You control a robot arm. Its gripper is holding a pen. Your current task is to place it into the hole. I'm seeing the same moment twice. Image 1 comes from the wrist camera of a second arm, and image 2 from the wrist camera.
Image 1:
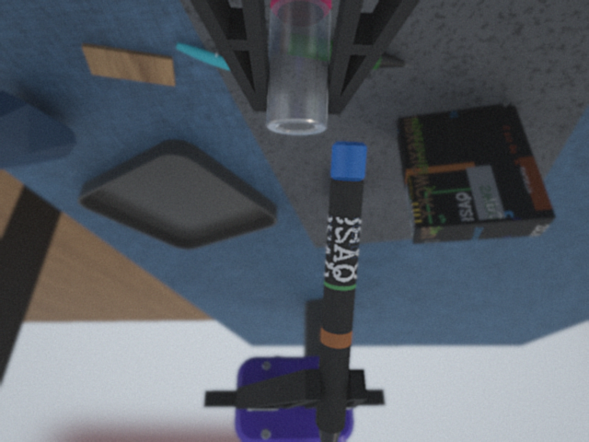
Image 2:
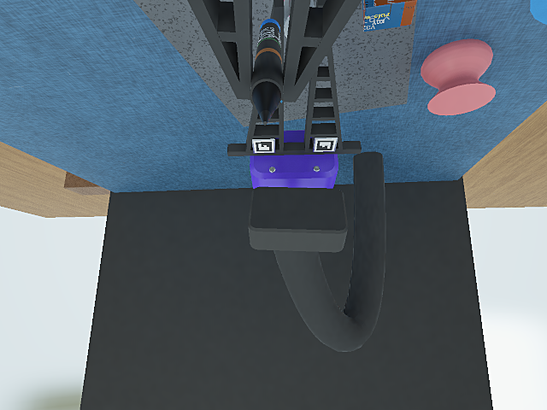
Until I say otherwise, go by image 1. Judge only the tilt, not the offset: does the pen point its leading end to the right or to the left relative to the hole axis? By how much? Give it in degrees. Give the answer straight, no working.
right, 1 degree
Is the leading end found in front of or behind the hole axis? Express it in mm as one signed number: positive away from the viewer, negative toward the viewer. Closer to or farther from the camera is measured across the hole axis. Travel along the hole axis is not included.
2.5
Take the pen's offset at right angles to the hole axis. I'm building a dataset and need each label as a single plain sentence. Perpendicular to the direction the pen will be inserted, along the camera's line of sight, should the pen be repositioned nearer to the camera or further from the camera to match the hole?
It should be repositioned nearer to the camera.
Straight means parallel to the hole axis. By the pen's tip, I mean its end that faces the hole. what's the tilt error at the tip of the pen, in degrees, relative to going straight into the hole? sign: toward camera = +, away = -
+10°
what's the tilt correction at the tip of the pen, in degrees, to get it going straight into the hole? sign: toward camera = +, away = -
-10°
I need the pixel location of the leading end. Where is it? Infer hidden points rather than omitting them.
(349, 142)
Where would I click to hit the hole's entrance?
(296, 128)
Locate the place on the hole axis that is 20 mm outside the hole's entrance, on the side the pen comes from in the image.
(294, 202)
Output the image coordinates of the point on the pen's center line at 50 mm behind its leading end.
(337, 313)
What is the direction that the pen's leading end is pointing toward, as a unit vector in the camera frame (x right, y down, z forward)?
[0.04, -0.98, -0.17]
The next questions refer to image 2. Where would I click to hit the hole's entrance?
(300, 28)
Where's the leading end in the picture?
(270, 29)
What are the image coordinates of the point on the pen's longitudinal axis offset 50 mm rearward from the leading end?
(268, 58)
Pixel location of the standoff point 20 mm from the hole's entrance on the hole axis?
(302, 47)
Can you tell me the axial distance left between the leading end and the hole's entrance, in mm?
3.0 mm
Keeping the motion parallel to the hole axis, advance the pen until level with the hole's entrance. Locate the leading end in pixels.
(270, 26)
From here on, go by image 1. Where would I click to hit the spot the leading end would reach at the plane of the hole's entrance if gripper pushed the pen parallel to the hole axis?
(350, 131)
